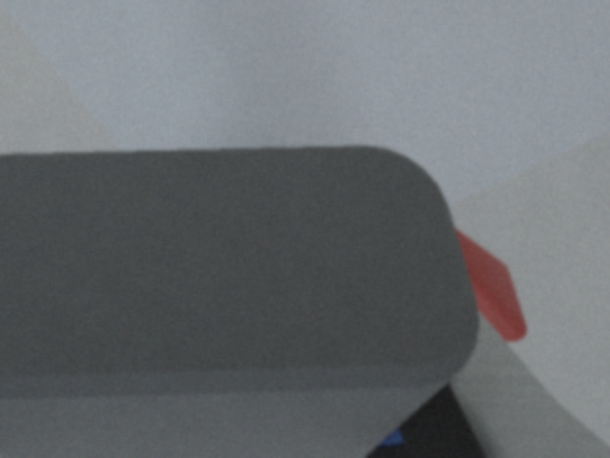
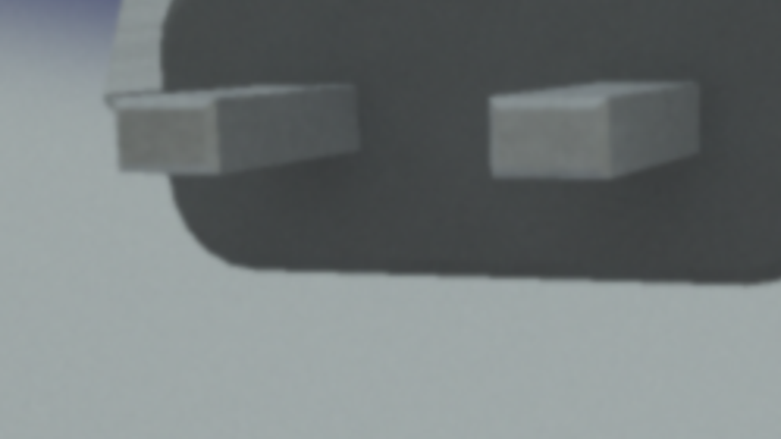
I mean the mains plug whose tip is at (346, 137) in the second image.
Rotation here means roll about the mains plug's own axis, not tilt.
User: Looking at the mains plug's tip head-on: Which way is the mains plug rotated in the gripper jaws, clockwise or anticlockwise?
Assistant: Clockwise
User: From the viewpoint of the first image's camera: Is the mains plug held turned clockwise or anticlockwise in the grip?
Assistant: Anticlockwise
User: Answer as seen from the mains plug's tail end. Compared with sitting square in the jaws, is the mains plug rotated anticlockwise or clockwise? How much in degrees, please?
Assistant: 4° anticlockwise
